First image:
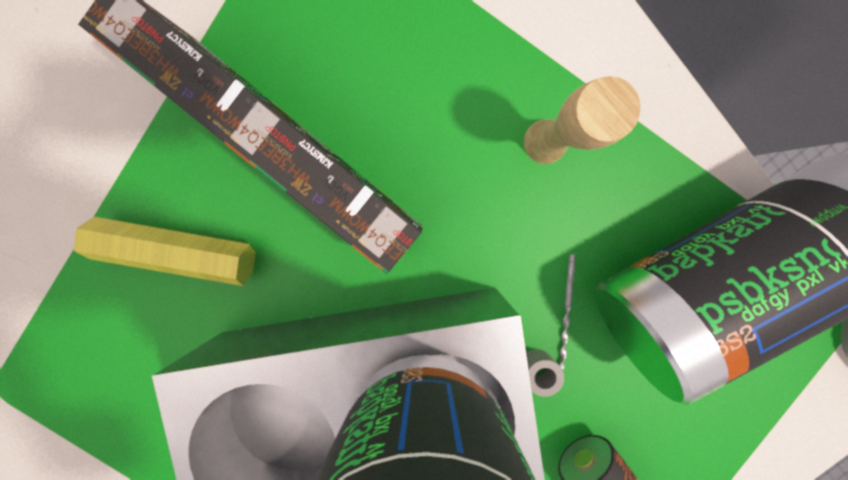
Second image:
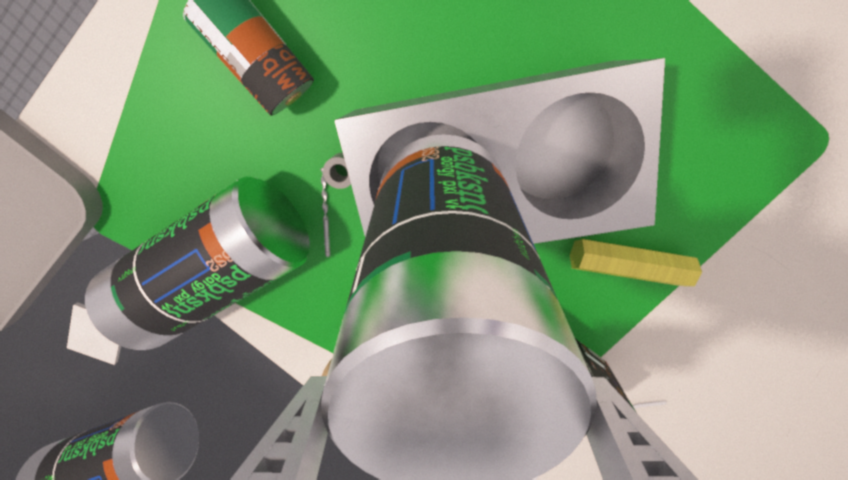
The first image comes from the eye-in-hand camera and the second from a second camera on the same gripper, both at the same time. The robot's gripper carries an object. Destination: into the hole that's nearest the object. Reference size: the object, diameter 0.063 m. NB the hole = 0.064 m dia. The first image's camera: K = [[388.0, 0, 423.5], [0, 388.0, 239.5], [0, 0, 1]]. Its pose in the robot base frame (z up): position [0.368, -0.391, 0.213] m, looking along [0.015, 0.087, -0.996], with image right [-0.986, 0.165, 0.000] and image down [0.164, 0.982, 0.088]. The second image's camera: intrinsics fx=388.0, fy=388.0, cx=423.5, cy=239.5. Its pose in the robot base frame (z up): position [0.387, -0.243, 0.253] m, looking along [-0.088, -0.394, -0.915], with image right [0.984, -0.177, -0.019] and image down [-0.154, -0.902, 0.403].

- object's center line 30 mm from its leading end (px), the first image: [425, 475]
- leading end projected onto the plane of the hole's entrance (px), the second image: [441, 190]
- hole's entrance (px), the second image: [430, 185]
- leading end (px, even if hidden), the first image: [425, 433]
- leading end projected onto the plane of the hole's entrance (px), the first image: [425, 421]
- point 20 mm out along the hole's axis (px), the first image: [442, 458]
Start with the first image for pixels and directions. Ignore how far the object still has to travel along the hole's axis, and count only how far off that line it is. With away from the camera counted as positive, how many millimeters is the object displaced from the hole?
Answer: -3.2 mm
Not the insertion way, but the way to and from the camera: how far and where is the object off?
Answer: 3.2 mm too close to the camera
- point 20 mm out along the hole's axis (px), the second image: [429, 196]
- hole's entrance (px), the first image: [440, 427]
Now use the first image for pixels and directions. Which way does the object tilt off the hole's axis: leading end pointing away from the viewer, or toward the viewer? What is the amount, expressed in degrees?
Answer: away, 7.4 deg
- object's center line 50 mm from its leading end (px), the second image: [445, 249]
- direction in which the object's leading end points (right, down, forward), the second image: [0.01, -0.52, 0.86]
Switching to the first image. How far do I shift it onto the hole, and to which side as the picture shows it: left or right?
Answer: 6.0 mm to the right
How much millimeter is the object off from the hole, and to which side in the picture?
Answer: 6.0 mm to the left
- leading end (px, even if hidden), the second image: [442, 195]
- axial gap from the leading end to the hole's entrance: 8.7 mm
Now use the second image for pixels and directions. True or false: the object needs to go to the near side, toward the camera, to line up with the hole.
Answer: True
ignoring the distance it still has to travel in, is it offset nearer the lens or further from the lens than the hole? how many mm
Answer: further from the lens, 3.1 mm
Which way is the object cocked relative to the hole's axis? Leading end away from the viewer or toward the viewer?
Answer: toward
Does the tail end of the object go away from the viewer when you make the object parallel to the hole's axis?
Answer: no
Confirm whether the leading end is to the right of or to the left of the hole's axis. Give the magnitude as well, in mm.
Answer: right, 6.1 mm
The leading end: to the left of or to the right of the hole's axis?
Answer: right
